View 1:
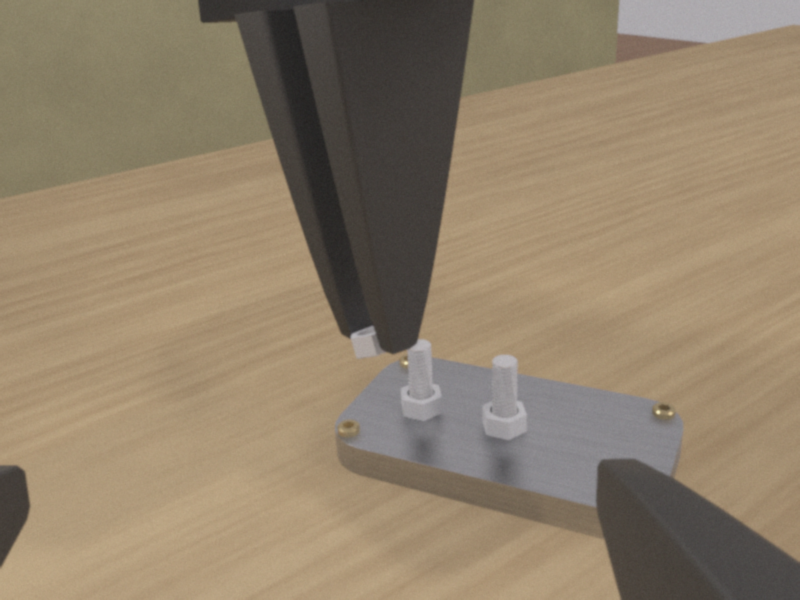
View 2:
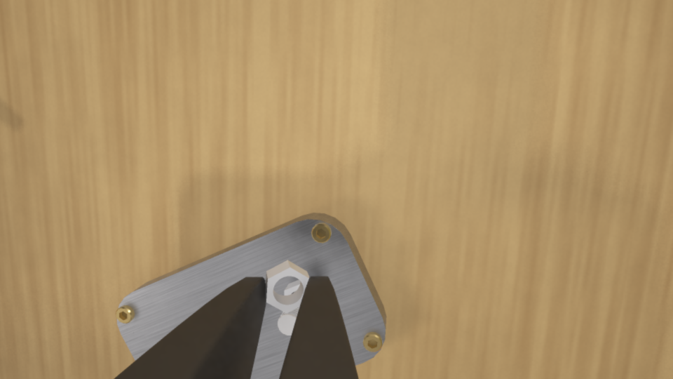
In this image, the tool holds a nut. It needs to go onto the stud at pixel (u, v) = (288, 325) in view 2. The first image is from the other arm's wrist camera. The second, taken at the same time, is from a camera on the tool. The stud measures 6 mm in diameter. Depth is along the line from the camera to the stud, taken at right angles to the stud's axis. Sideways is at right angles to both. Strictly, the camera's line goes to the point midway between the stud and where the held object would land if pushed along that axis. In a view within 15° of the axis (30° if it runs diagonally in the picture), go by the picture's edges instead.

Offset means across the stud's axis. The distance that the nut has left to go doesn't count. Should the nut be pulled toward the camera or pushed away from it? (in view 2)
pushed
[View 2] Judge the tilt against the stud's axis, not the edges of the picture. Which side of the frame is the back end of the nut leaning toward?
Right
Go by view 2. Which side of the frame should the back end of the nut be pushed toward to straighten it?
Left
